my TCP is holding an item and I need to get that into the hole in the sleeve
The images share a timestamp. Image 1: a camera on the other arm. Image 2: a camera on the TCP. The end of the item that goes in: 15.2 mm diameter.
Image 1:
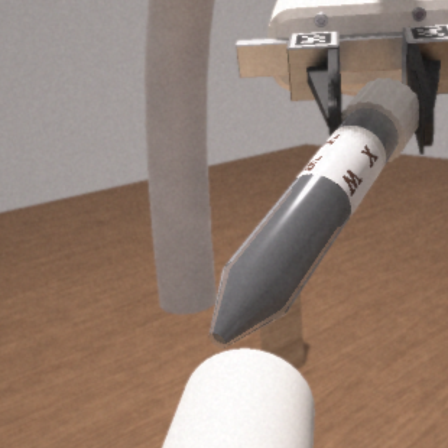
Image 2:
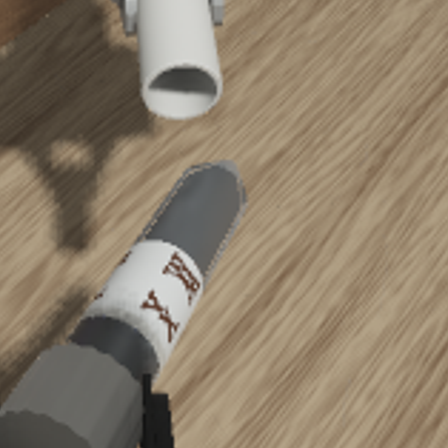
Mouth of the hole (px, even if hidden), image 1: [249, 406]
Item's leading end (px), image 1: [217, 340]
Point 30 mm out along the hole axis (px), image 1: [269, 310]
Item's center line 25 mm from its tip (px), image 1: [281, 254]
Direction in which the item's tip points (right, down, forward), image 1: [-0.47, 0.56, -0.68]
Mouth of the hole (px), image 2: [182, 92]
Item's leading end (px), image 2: [229, 167]
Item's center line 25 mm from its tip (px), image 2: [194, 223]
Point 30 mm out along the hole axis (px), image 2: [193, 190]
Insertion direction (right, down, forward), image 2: [-0.01, -0.76, 0.65]
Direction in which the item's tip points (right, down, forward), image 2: [0.40, -0.45, 0.80]
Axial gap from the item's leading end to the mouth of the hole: 22 mm
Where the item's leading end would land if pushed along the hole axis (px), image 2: [217, 97]
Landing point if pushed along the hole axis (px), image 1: [191, 416]
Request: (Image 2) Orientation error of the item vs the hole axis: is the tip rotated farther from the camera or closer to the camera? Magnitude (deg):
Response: 24.7° farther
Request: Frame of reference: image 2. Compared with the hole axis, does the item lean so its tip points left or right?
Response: Right
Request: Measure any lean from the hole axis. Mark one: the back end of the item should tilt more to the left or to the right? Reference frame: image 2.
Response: right
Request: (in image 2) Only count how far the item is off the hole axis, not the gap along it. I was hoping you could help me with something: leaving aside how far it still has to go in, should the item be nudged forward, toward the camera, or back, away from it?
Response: forward
